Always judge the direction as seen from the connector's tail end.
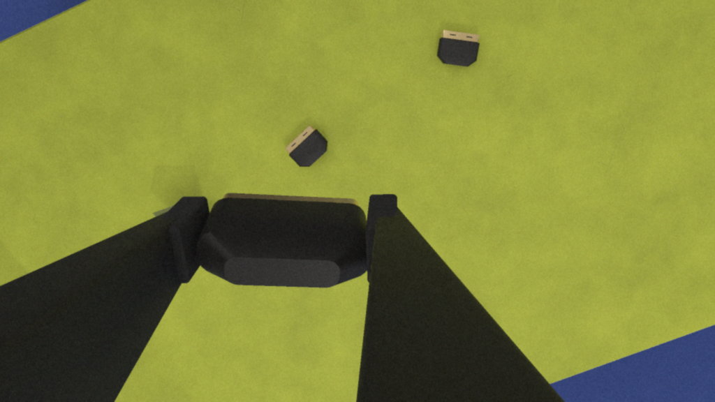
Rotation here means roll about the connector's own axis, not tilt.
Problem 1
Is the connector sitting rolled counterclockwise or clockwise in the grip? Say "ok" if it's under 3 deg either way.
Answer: Clockwise
